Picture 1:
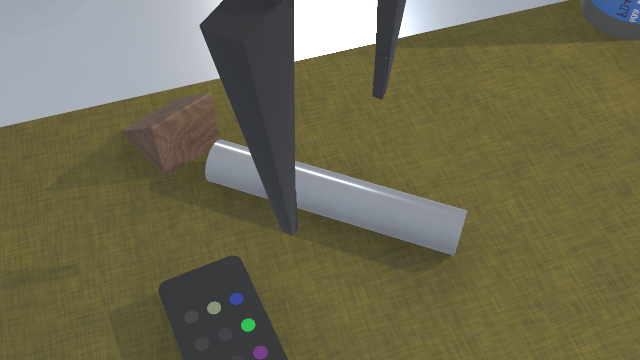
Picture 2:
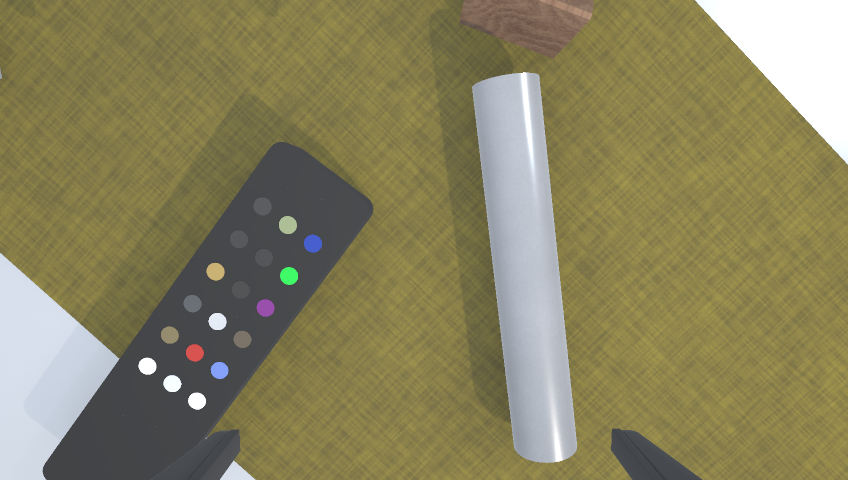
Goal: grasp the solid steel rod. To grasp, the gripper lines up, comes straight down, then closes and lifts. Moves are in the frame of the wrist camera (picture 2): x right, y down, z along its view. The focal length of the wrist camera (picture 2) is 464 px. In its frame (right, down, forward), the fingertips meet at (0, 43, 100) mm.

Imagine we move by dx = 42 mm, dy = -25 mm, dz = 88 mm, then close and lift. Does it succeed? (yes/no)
yes

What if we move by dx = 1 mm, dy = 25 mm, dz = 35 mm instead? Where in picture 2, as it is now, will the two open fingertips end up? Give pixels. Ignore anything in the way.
(291, 473) and (565, 472)
